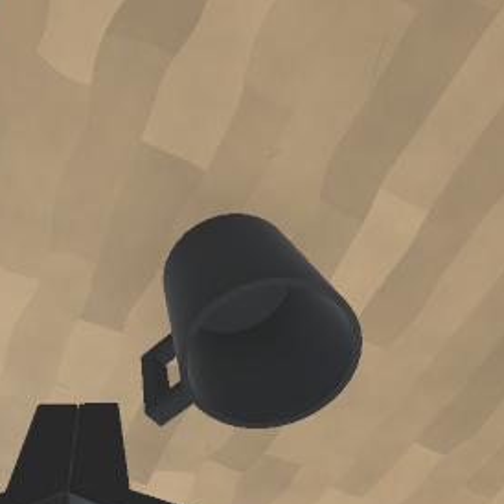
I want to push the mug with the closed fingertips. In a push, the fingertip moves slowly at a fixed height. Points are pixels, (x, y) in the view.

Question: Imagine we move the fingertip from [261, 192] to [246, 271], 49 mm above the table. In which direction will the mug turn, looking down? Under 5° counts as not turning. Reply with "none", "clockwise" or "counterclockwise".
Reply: none
